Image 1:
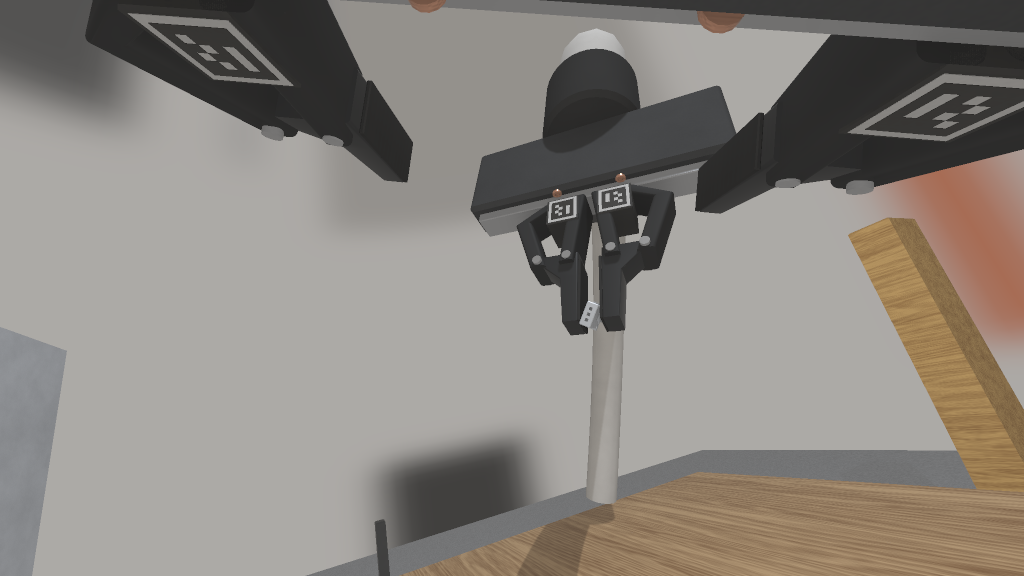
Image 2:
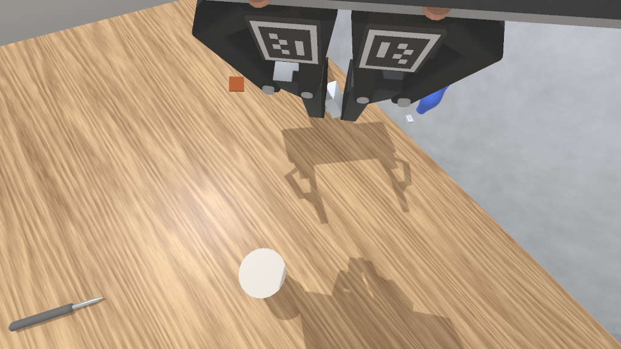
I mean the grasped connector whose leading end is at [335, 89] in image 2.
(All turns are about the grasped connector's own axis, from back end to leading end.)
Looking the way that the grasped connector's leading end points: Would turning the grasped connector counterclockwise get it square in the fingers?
no
